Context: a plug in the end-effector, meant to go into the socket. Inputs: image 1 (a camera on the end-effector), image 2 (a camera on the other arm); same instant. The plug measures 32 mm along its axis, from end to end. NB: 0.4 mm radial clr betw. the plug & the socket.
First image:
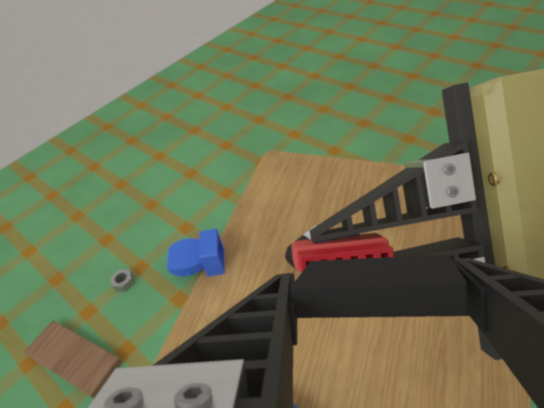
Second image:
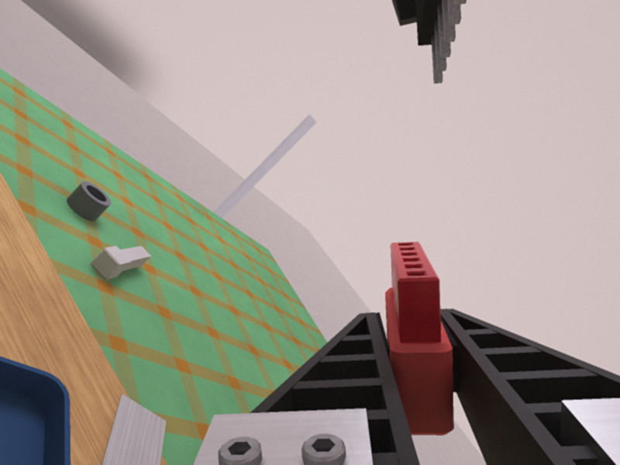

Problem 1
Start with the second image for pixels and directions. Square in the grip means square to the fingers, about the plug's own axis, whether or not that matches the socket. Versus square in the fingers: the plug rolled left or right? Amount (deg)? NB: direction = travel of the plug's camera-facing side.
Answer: 0°
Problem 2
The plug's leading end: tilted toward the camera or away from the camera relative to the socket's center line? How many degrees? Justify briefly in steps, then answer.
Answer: If it were straight, the plug would be seen about 101° from end-on
It's seen about 117° from end-on
Its rear end leans 117 - 101 = 16° away from the camera, so its leading end points toward the camera
Final answer: toward, 16°
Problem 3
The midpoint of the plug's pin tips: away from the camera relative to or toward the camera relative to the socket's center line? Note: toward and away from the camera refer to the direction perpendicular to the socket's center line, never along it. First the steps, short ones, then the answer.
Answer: The second image: leading end at [447, 47], socket at [410, 256]
The first image: leading end at [378, 261], socket at [347, 260]
Let g be the gap along the axis, d the offset away from the second image's camera, and s the offset to the right in the second image
s ≈ 7.1 mm
In the second image it looks 33.1 mm out along the axis: 0.98 g + 0.2 d - 0.01 s = 33.1
In the first image it looks 5.8 mm across the axis (right is positive): -0.75 d + 0.66 s = 5.8
Solving: g = 34.2 mm, d = -1.5 mm
Final answer: toward
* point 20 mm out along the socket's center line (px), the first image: [360, 275]
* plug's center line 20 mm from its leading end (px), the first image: [376, 283]
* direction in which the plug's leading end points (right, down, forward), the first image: [0.26, -0.10, 0.96]
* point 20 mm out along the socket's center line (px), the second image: [406, 141]
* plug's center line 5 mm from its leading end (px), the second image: [445, 18]
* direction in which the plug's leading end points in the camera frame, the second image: [0.02, 0.99, -0.13]
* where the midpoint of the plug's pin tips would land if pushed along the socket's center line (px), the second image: [452, 257]
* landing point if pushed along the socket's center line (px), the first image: [352, 239]
